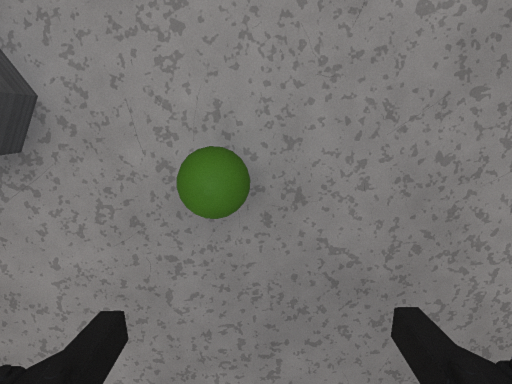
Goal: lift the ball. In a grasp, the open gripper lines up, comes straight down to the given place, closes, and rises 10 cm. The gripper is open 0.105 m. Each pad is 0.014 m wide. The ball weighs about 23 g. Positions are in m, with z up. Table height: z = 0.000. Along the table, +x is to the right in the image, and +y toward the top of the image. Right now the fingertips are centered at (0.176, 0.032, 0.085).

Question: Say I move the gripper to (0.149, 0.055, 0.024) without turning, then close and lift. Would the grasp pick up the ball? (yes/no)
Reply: no
